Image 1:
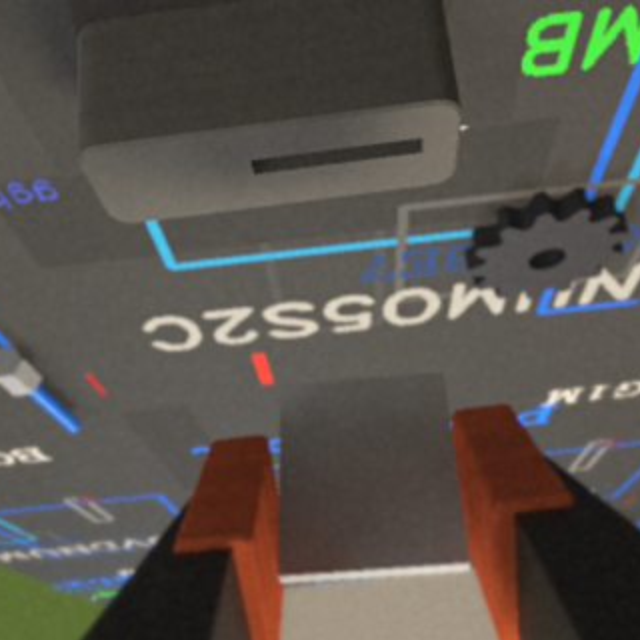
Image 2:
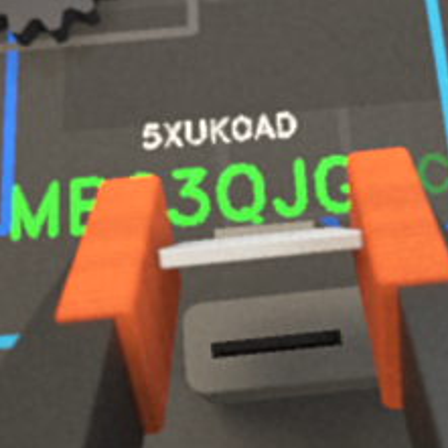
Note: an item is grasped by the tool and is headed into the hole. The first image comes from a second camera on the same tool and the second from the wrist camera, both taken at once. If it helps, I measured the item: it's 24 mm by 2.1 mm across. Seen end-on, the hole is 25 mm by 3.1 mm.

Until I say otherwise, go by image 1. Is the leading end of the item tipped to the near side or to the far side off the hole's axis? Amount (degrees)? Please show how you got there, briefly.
If it were straight, the item would be seen about 66° from end-on
It's seen about 48° from end-on
Its back end leans 66 - 48 = 18° to the near side, so its leading end points to the far side
Answer: far side, 18 degrees
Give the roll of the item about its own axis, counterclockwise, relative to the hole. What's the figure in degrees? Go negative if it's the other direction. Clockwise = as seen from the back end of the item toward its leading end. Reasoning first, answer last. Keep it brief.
Across its leading end, its midline runs from (282, 389) to (443, 376)
Matched to the hole, that would run from (282, 389) to (443, 376)
So it's rolled about 0°
Answer: 0
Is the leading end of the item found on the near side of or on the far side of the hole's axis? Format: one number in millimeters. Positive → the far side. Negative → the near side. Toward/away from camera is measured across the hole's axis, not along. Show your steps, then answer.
Leading end at (362, 382), hole at (337, 156)
Gap along the axis ≈ 30.9 mm
Pushed straight in, it lands at (341, 205)
Its miss has a component of 48.7 px to the far side
Scale that way ≈ 4.27 px/mm
Offset = 48.7 / 4.27 = 11.4 mm
Answer: +11.4
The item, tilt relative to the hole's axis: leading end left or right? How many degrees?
right, 2 degrees
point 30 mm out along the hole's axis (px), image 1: (358, 342)
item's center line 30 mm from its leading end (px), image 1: (372, 560)
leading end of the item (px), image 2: (260, 241)
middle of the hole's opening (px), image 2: (276, 343)
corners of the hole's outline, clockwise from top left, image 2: (210, 342), (340, 329), (342, 345), (211, 358)
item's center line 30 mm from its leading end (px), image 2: (261, 249)
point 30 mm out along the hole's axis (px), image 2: (266, 313)
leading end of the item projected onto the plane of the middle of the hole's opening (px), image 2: (271, 285)
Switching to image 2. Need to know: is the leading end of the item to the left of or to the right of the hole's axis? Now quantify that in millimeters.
left, 1.0 mm
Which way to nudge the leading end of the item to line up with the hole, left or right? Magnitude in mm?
right, 1.0 mm
